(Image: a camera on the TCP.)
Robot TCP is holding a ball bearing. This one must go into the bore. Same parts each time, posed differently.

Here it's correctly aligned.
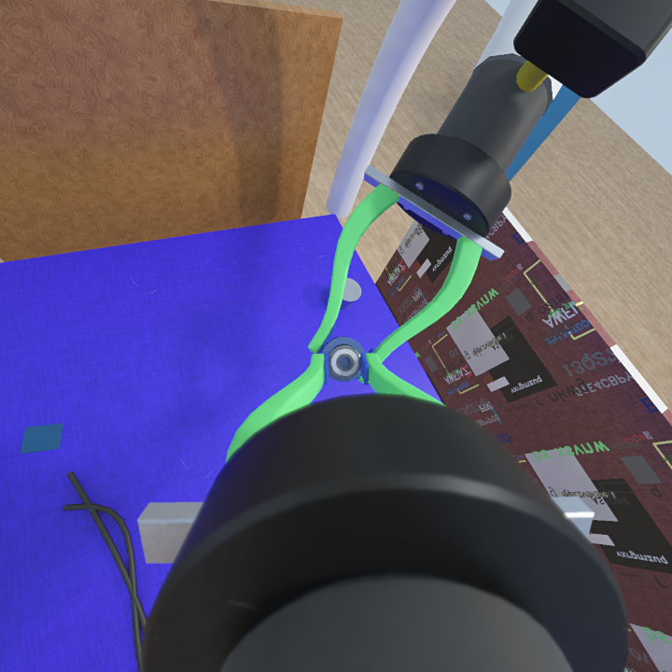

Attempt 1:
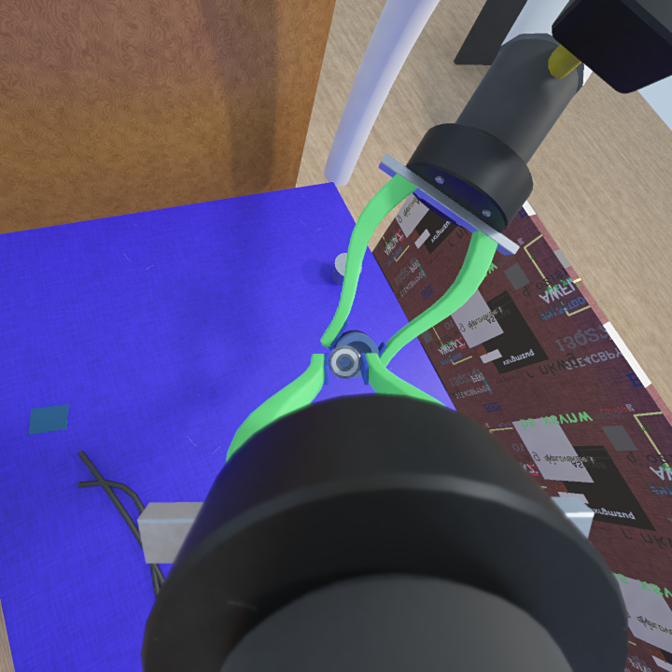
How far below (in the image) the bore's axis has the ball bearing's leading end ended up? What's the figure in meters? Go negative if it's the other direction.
0.0005

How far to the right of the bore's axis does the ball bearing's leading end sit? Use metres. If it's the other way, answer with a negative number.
-0.0092

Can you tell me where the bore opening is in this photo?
[357, 356]

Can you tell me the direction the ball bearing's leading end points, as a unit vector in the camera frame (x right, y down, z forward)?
[-0.02, -0.02, 1.00]

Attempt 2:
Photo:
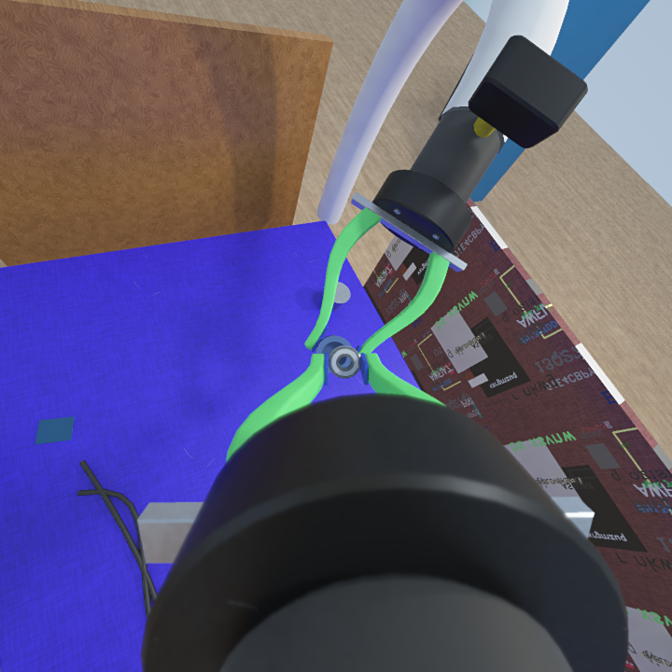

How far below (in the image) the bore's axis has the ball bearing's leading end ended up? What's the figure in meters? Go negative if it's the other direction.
-0.0001

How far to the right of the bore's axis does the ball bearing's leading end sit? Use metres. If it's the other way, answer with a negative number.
0.0036

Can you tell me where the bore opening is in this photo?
[334, 354]

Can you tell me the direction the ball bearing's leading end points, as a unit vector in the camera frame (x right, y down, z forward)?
[-0.02, -0.02, 1.00]

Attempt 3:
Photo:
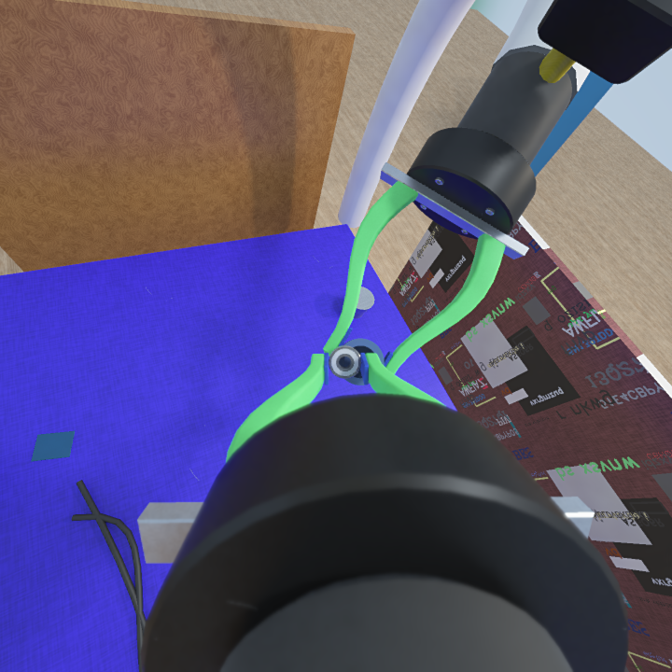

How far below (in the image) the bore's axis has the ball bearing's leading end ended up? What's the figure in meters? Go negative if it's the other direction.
-0.0005

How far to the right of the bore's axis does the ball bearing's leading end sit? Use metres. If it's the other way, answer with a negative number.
-0.0098

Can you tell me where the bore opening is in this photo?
[360, 361]

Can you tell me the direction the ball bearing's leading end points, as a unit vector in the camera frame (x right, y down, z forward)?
[-0.02, -0.02, 1.00]

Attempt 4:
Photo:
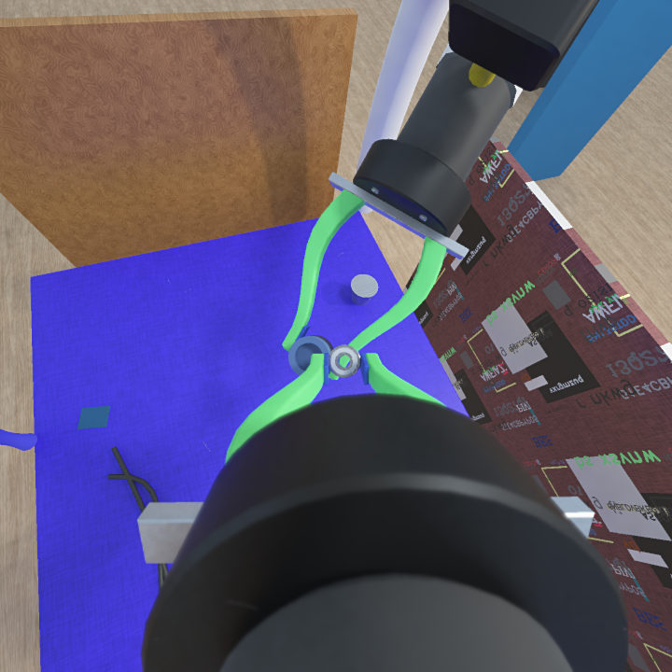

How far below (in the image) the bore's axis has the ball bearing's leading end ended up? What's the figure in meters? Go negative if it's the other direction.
-0.0005

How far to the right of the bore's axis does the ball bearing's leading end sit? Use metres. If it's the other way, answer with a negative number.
0.0278

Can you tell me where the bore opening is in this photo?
[308, 357]

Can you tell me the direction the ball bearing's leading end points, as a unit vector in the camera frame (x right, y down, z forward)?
[0.14, 0.08, 0.99]

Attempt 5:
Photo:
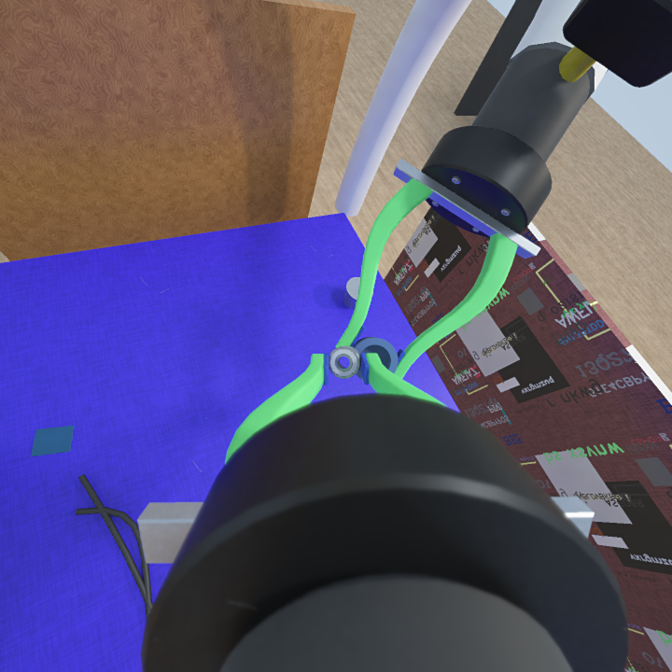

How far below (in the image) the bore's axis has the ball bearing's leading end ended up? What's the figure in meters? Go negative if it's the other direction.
-0.0001

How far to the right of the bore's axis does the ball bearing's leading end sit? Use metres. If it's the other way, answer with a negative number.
-0.0179

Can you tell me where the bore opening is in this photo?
[374, 360]

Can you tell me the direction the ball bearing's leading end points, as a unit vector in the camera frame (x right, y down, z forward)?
[0.19, -0.04, 0.98]

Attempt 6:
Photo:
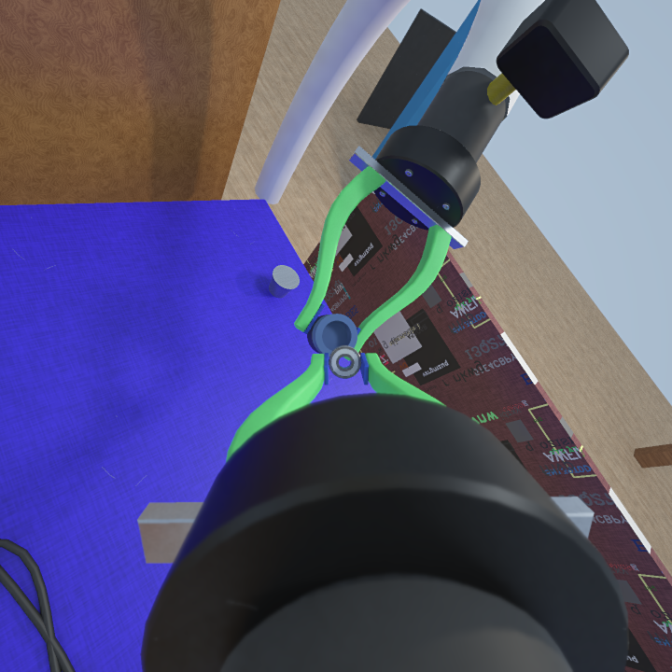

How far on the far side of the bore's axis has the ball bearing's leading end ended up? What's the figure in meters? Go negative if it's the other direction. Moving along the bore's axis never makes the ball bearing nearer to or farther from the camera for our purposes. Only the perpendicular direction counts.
0.0037

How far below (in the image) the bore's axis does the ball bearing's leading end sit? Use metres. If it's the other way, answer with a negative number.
0.0143

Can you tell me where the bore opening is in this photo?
[336, 336]

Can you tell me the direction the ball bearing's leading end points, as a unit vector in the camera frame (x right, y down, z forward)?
[-0.02, -0.02, 1.00]

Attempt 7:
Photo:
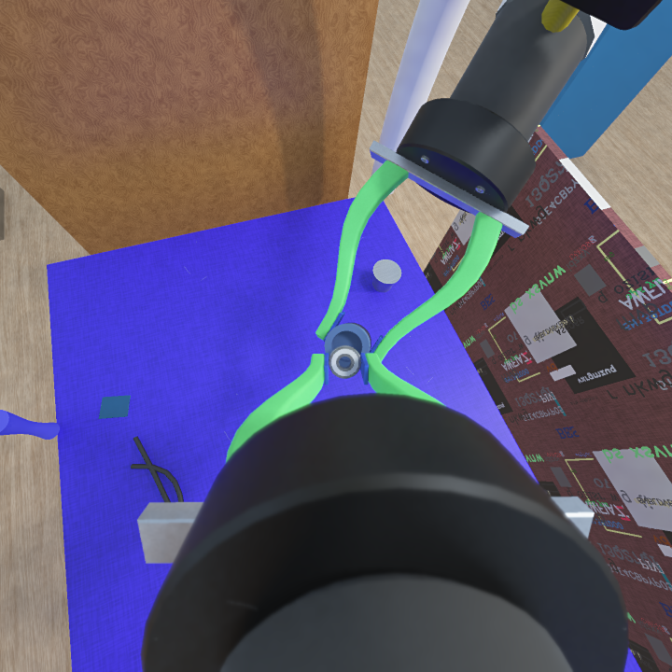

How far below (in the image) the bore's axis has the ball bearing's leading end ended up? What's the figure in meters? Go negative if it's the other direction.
0.0079

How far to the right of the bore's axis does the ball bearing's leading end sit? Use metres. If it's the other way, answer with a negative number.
-0.0001

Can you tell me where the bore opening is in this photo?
[346, 346]

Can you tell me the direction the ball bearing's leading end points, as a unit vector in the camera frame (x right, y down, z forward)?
[-0.02, -0.02, 1.00]
